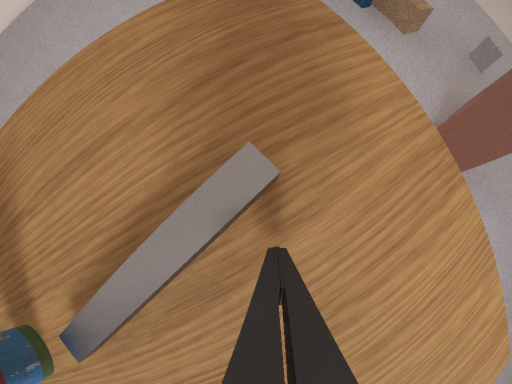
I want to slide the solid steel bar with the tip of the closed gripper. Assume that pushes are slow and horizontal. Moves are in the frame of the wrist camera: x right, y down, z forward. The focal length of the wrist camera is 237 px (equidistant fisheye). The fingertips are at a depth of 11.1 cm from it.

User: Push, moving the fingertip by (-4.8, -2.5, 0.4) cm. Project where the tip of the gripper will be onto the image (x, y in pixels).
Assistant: (179, 203)

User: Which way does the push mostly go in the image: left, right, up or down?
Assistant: left

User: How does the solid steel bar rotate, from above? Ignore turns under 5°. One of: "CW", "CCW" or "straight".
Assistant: CCW
